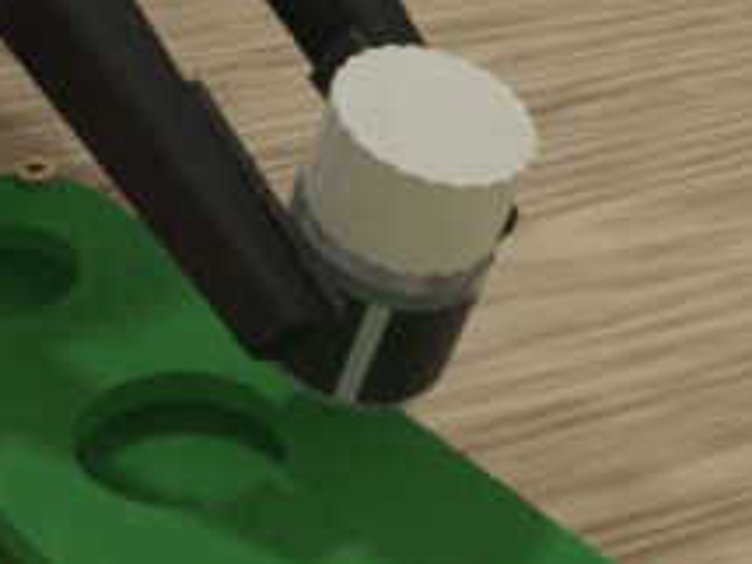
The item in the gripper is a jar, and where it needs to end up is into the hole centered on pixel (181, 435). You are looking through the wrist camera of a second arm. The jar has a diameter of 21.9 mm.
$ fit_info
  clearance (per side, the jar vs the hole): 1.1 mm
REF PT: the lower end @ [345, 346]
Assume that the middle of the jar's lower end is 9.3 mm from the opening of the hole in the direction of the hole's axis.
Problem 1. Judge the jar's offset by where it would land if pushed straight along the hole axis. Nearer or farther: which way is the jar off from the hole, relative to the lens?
Farther
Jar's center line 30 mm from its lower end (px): [423, 144]
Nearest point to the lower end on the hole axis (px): [180, 365]
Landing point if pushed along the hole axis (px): [341, 414]
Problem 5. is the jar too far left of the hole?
no
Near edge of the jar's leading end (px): [342, 407]
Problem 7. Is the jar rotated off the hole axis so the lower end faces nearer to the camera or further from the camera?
Further
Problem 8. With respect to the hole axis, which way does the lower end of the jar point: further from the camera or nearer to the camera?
Further
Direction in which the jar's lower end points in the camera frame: [-0.24, 0.74, 0.63]
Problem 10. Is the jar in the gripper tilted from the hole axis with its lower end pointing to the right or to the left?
Left
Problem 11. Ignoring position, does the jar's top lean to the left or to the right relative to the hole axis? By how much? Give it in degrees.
Right, 12°
